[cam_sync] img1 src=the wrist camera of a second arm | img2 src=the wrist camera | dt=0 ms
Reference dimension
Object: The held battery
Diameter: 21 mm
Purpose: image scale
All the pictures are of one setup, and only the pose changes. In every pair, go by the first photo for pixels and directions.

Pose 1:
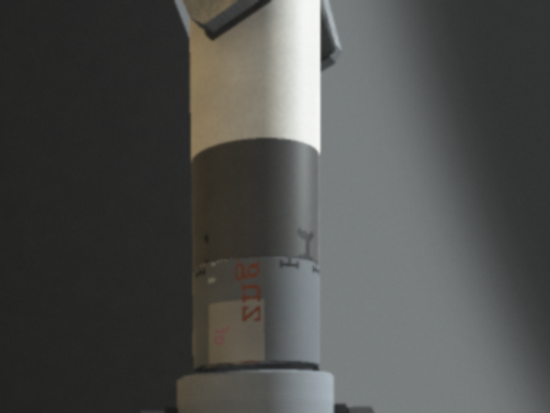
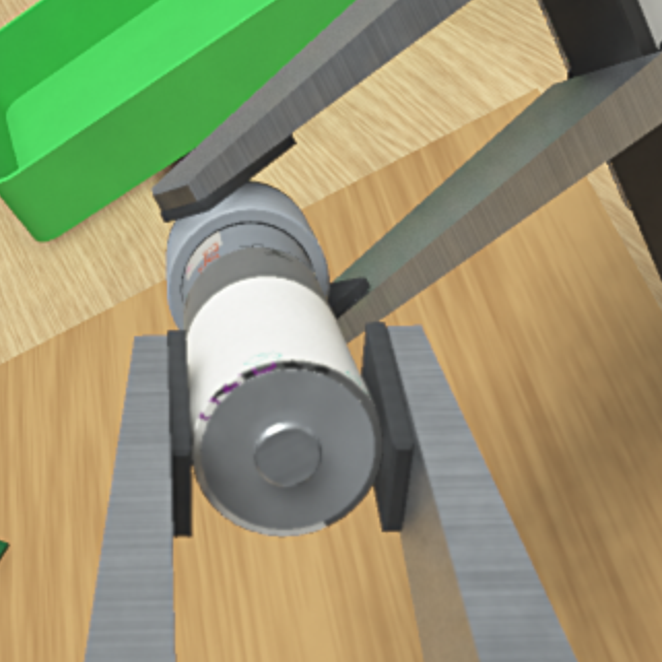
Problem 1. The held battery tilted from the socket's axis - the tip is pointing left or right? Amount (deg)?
0°

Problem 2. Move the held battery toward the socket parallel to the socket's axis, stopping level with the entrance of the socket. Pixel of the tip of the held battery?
[256, 377]

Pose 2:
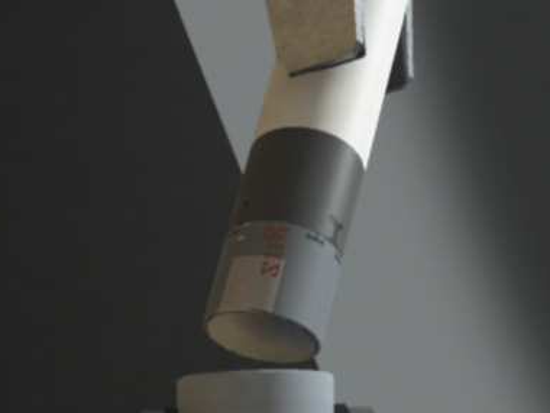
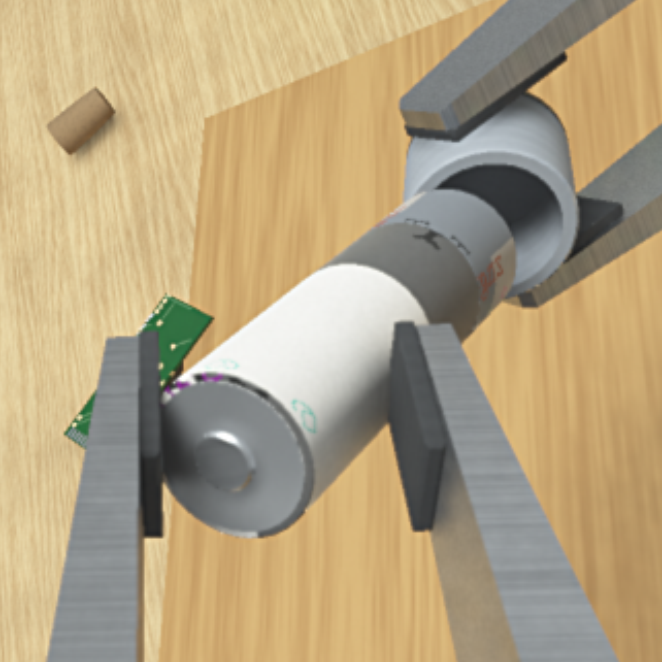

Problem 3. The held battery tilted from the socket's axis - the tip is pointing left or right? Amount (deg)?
Left, 14°

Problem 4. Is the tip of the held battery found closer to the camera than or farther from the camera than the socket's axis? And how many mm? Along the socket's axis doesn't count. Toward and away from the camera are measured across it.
Farther, 5.8 mm

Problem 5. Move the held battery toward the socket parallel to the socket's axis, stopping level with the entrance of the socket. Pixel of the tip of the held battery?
[260, 379]

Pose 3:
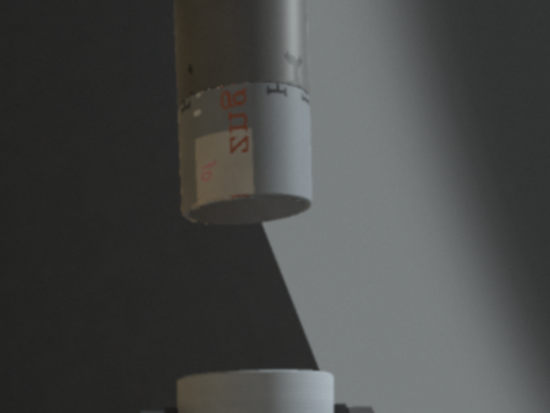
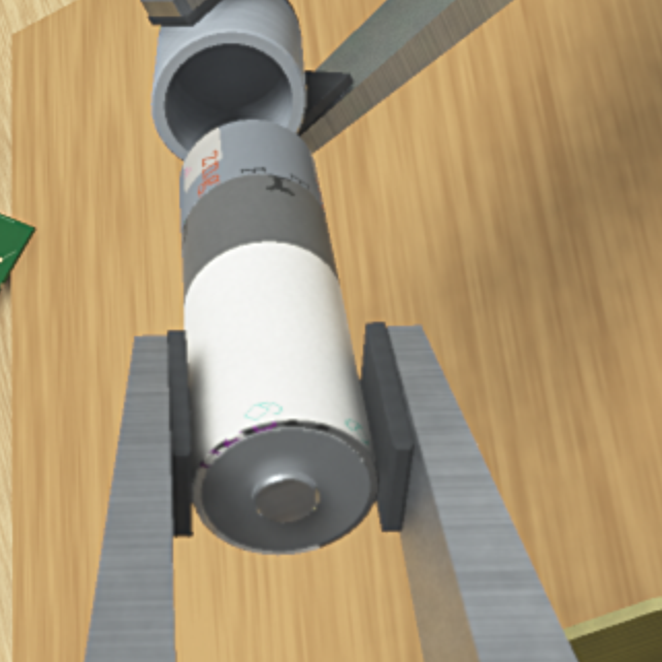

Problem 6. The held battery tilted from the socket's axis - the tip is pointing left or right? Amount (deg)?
Right, 1°

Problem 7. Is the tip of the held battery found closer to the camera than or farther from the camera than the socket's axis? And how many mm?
Closer, 2.9 mm

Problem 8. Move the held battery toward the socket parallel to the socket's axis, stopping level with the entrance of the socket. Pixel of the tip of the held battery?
[247, 375]

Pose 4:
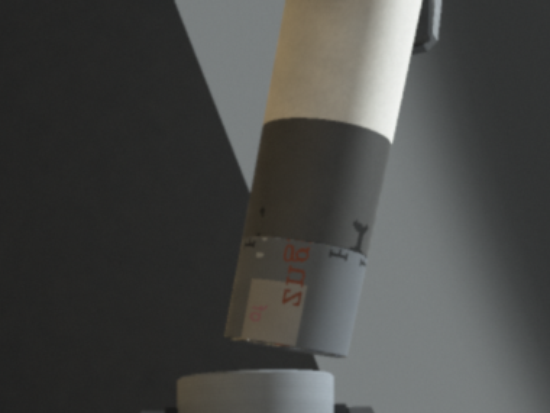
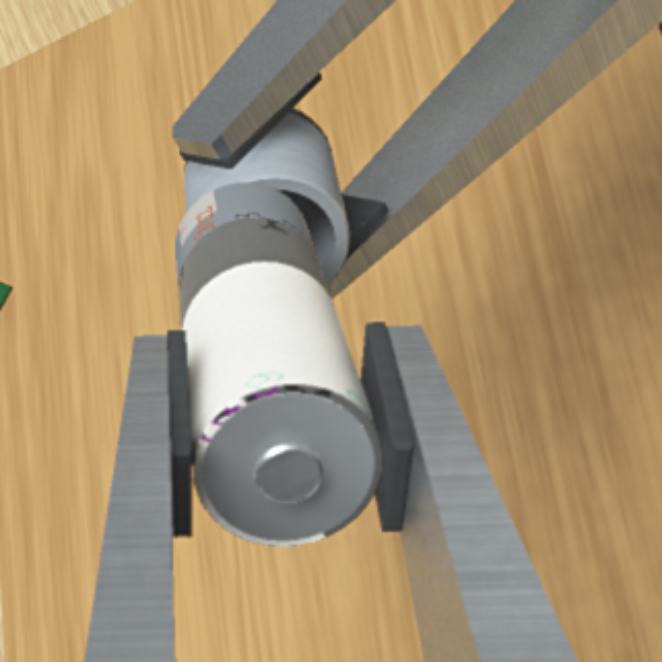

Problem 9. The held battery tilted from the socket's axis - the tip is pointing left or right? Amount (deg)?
Left, 11°

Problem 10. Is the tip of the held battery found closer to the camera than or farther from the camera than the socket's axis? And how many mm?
Farther, 3.0 mm

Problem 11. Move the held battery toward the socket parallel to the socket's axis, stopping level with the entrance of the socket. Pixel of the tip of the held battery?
[284, 377]

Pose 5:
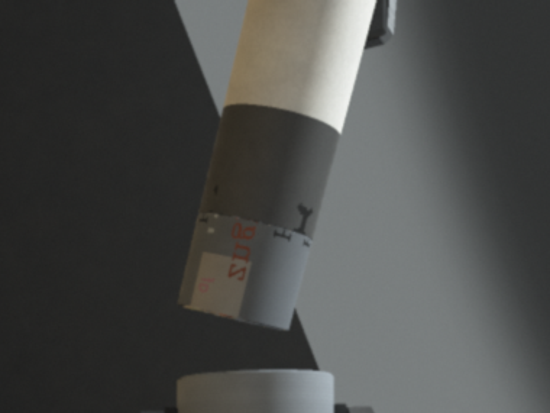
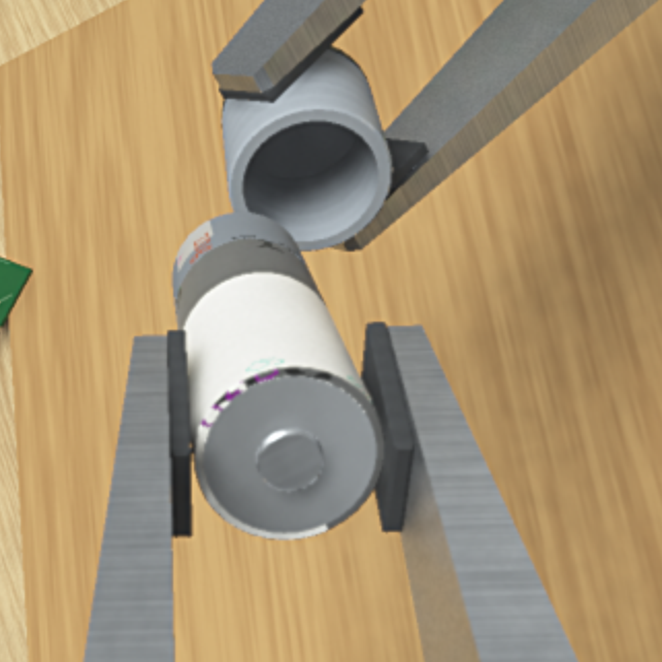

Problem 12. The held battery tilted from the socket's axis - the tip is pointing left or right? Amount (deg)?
Left, 15°

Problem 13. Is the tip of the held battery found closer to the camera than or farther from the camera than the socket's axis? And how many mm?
Farther, 14.8 mm

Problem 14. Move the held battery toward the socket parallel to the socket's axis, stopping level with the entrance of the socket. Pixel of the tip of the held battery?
[232, 384]
